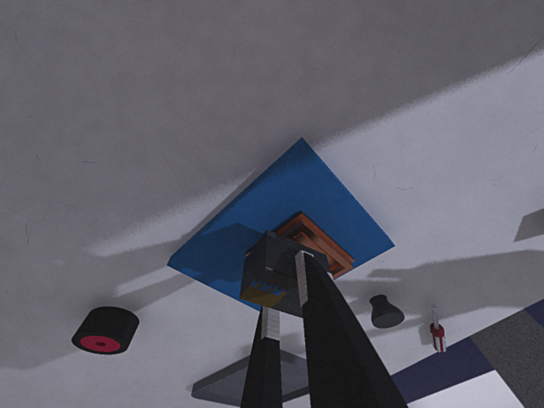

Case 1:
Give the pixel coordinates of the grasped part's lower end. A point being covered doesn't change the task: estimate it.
(285, 256)
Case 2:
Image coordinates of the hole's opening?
(303, 265)
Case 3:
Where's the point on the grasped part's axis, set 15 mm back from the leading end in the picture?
(286, 279)
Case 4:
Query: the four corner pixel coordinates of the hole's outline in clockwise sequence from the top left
(263, 261), (301, 235), (341, 268), (305, 288)
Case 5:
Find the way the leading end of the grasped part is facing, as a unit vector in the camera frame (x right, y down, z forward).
[0.01, -0.56, 0.83]
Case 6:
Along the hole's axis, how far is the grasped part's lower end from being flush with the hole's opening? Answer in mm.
6.7 mm
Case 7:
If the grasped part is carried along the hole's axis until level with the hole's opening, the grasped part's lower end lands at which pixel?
(283, 248)
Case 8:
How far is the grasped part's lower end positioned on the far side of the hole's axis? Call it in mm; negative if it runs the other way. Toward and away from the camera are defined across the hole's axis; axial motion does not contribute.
-18.2
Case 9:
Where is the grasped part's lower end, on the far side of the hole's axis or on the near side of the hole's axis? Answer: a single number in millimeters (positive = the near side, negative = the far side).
18.2
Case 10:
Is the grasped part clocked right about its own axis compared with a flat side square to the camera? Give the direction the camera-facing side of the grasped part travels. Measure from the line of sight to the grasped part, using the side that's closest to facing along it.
yes
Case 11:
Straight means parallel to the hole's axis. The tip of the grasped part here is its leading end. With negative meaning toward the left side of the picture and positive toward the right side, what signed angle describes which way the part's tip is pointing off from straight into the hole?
+3.2°
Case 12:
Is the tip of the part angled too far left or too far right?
Too far right
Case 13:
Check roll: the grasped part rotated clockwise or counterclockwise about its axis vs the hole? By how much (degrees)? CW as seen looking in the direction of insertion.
16.9° counterclockwise
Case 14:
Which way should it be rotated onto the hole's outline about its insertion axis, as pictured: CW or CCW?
CW
